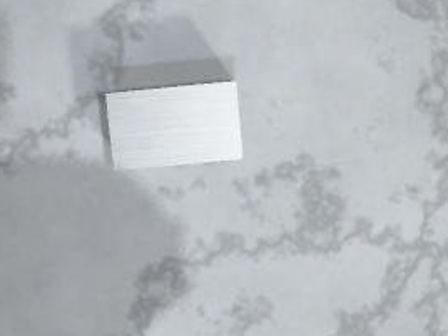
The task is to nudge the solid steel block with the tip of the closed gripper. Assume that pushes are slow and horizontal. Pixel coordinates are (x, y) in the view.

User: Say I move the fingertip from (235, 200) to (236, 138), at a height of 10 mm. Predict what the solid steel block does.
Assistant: It slides, and turns counterclockwise by about 25° (seen from above).
